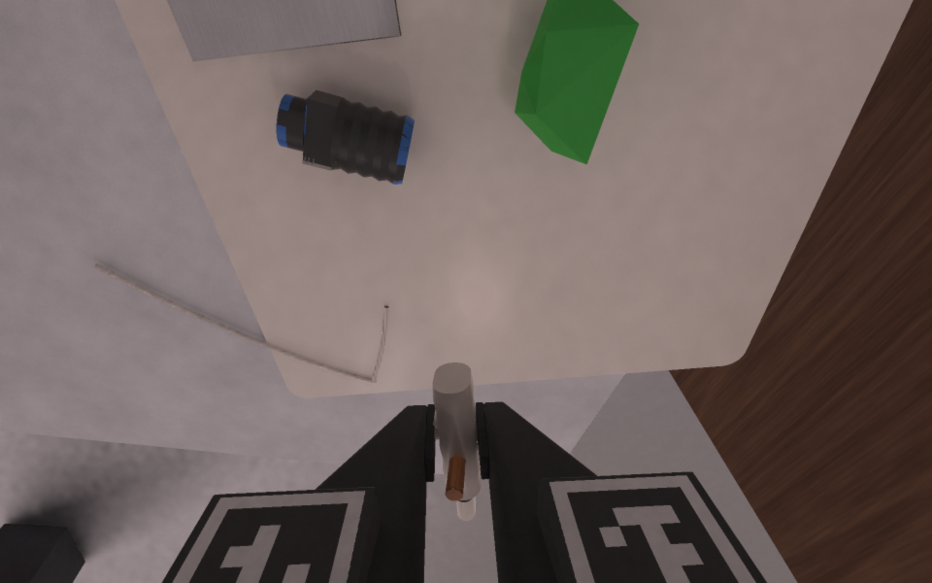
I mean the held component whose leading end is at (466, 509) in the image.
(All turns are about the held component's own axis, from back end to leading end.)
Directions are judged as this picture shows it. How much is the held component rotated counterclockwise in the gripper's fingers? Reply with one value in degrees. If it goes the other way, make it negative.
-6
